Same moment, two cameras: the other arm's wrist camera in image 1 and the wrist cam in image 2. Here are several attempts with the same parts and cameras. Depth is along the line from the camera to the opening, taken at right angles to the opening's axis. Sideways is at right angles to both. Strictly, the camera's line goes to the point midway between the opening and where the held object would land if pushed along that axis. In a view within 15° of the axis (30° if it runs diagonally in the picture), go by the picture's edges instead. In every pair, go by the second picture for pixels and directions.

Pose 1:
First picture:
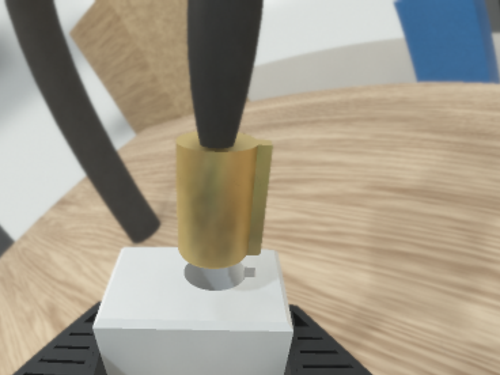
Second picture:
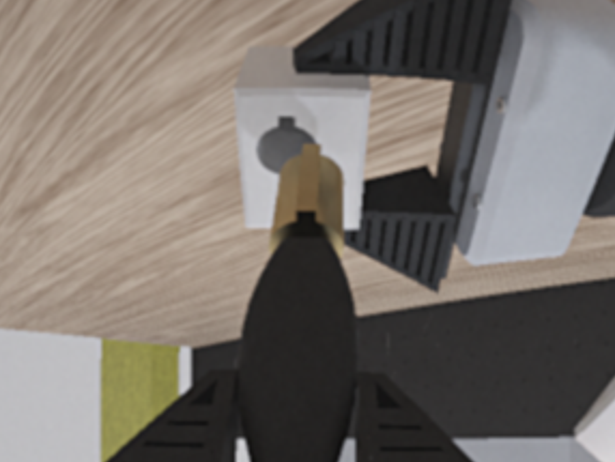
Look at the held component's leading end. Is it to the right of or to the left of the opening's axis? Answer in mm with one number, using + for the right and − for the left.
6.8
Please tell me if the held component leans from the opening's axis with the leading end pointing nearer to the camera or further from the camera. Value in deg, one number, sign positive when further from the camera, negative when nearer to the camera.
0.0
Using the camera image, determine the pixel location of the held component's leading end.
(311, 178)

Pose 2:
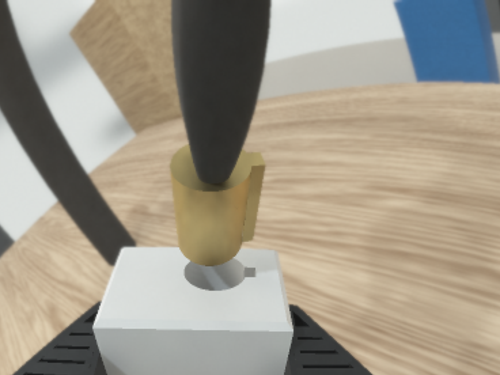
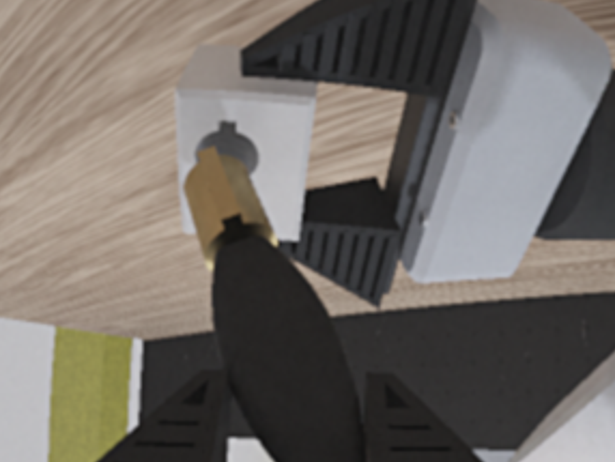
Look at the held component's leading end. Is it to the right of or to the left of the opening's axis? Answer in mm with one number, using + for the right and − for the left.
-1.1
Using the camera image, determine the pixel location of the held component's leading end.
(215, 180)

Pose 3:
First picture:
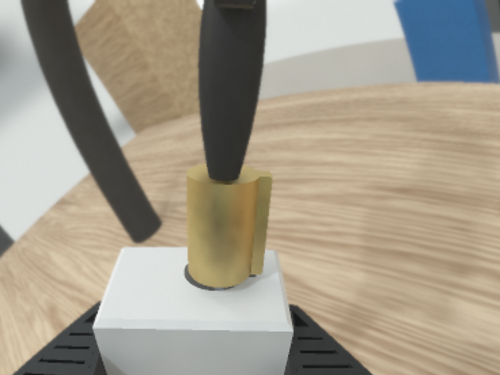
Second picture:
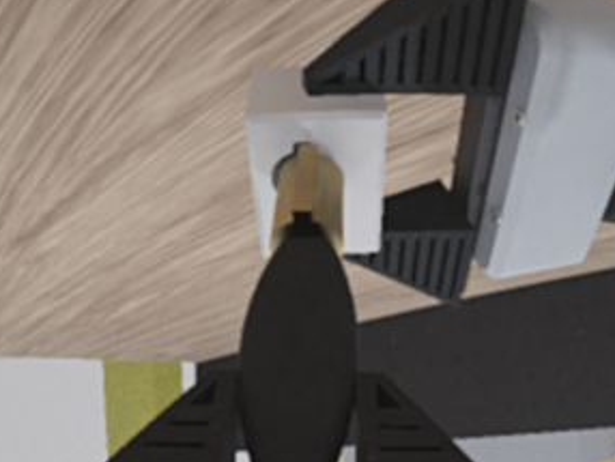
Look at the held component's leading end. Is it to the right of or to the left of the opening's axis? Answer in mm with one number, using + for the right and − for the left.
2.1
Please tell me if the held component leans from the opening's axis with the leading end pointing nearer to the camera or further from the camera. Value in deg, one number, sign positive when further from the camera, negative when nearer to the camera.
-0.4
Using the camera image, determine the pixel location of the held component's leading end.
(311, 178)

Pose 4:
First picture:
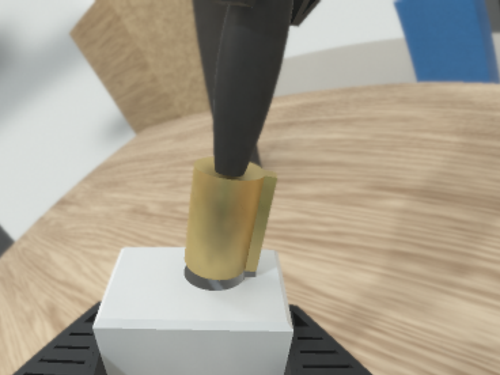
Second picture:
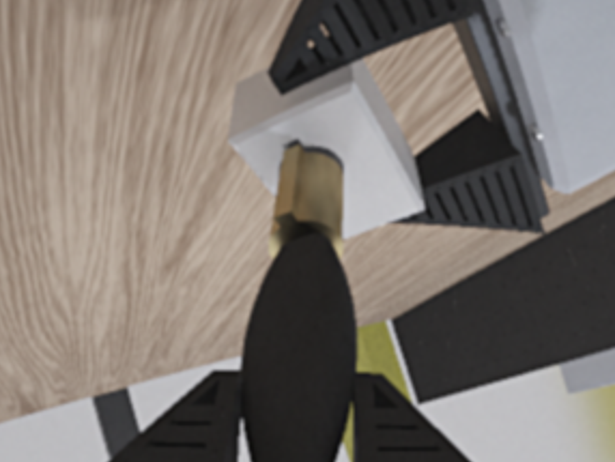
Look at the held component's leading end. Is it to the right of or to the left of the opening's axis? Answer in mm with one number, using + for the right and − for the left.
0.0
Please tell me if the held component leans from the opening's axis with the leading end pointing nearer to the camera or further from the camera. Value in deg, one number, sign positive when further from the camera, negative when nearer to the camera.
4.2
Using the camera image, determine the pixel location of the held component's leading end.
(311, 178)

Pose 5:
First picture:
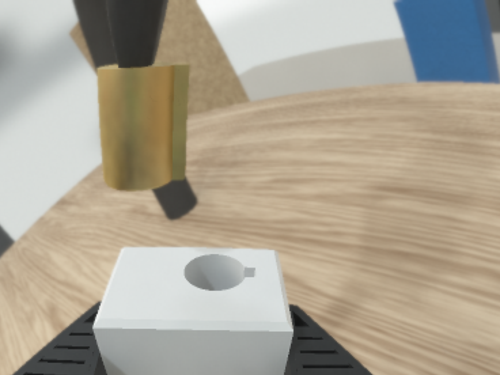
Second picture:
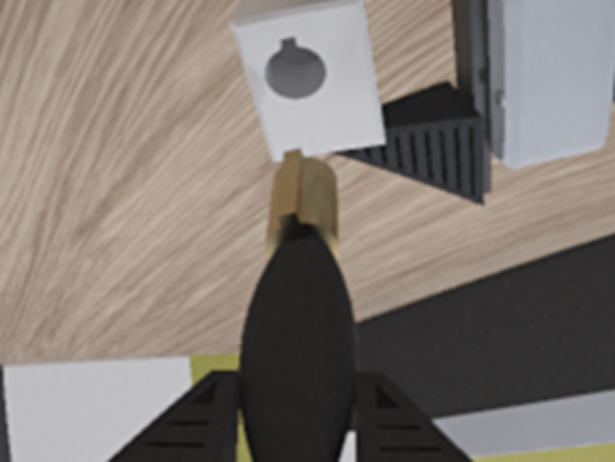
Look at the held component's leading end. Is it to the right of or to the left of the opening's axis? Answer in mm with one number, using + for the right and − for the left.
4.6
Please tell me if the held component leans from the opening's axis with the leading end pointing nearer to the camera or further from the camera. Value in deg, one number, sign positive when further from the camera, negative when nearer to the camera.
1.0
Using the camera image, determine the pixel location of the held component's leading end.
(305, 181)

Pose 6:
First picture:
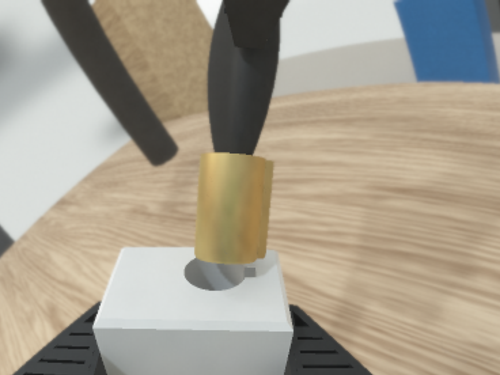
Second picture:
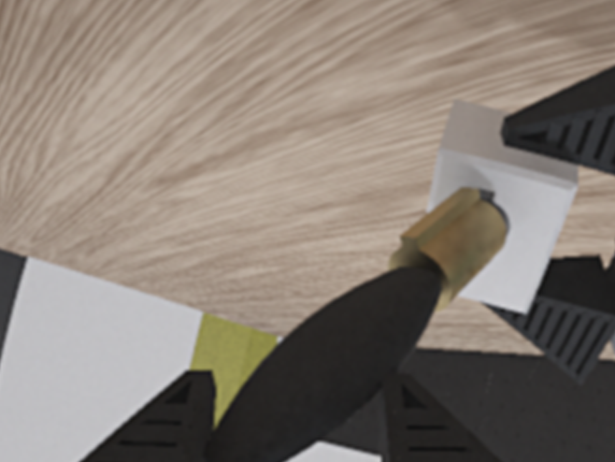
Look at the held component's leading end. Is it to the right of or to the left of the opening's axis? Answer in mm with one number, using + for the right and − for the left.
0.2
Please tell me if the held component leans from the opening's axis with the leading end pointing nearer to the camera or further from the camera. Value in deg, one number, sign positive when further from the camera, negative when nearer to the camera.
3.3
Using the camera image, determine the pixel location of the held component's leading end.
(478, 226)
